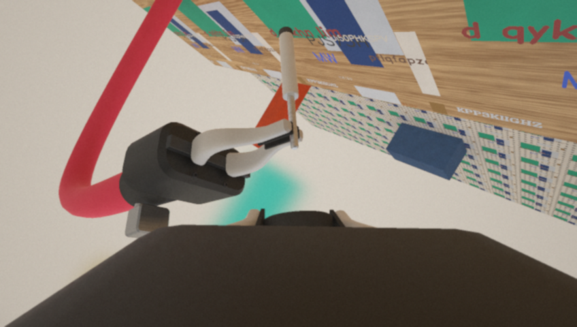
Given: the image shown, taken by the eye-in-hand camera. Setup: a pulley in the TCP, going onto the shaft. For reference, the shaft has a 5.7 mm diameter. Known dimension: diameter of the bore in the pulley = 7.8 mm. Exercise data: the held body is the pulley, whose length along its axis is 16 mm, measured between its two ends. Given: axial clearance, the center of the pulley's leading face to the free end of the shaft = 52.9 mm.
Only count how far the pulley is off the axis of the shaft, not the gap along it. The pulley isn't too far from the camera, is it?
No, it isn't.
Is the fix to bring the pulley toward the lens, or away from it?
Away from the lens, 19.6 mm.
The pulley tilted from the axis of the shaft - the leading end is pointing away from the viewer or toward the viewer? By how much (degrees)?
1° away
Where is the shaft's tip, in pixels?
(294, 148)
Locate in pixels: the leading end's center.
(297, 218)
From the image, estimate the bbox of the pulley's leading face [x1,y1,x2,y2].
[262, 209, 331, 225]
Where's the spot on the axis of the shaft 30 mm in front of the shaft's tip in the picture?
(298, 189)
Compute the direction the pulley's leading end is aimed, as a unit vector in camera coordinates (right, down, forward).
[-0.06, -0.91, 0.41]
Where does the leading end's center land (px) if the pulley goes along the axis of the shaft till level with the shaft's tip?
(291, 135)
